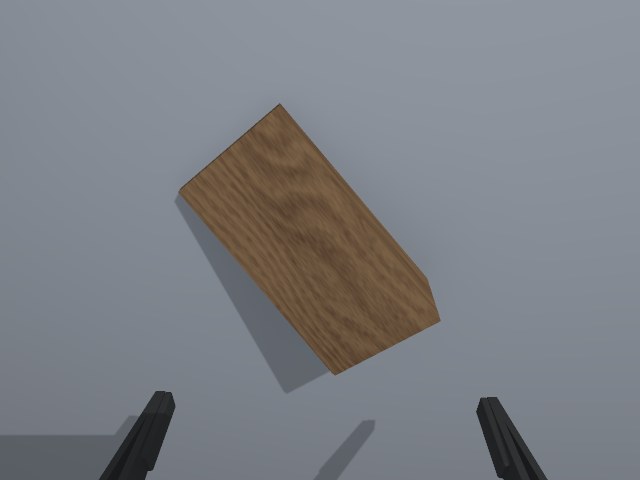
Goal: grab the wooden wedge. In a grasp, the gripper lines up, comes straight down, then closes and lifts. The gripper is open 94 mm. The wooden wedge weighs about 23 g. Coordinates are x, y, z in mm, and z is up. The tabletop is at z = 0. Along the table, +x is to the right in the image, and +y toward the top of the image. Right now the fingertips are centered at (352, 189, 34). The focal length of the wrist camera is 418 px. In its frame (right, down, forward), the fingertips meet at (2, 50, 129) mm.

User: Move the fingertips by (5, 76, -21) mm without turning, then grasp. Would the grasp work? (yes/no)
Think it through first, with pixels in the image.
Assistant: Open fingertips: (164, 138) and (533, 141)
Their height above the table: 13 mm
Way in: clear.
Between the pads: nothing. They close 7 mm short of it.
Answer: no
